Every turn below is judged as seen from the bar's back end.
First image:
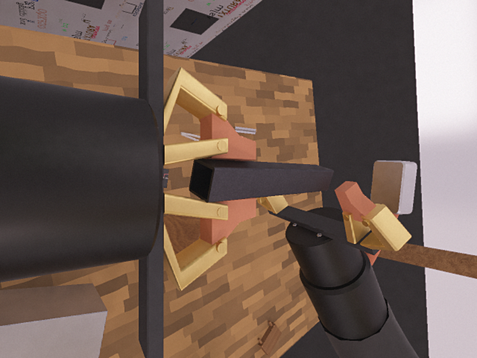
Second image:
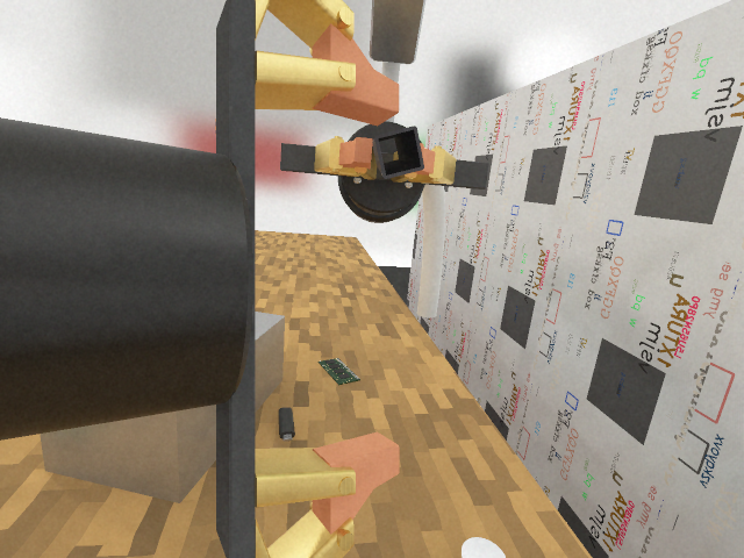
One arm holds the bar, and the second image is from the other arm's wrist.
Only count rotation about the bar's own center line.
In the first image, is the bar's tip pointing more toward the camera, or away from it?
away
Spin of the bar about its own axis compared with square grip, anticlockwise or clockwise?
clockwise
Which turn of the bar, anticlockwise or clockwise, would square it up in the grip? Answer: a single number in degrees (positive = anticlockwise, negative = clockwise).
19
